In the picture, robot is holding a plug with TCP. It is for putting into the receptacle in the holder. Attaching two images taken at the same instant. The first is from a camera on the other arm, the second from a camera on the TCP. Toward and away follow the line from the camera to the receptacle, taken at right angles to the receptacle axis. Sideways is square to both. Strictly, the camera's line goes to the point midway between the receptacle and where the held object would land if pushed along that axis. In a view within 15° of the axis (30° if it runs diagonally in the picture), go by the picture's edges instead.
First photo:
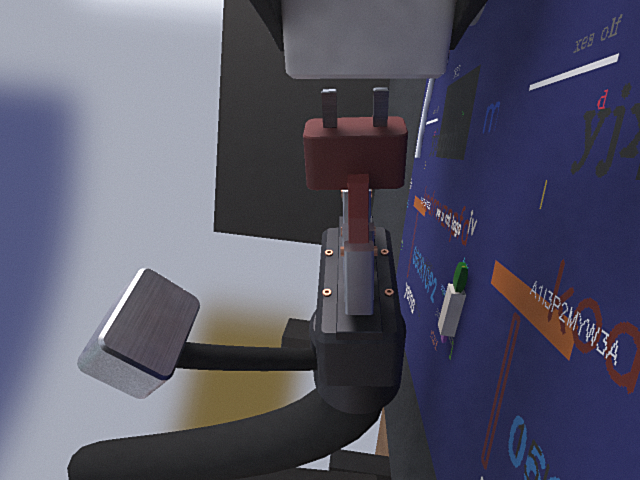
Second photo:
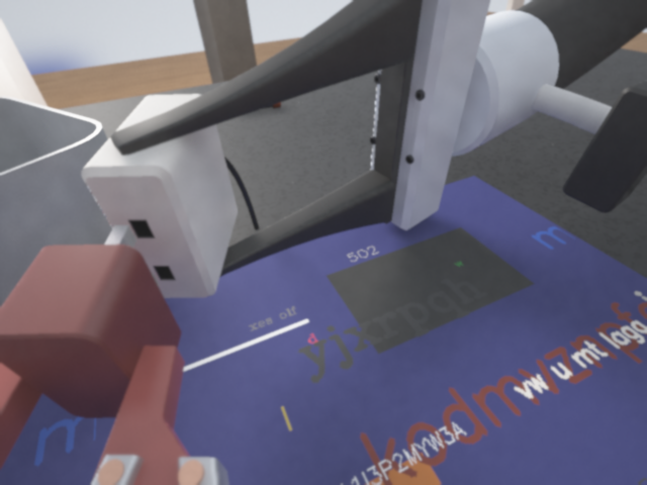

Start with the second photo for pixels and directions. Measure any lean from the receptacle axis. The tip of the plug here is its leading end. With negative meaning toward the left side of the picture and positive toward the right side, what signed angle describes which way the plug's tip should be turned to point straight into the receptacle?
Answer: +3°

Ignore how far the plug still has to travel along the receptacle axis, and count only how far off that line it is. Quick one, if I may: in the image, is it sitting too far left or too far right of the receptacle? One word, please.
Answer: left

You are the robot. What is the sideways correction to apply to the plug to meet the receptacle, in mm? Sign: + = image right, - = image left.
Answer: +3.4 mm

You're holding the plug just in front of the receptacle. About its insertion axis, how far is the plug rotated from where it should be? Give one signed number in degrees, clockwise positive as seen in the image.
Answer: +2°

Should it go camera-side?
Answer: No.

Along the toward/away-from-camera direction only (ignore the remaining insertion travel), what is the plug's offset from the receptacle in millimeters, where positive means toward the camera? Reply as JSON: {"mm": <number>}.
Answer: {"mm": 5.6}

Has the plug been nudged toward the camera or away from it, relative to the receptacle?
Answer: Toward it
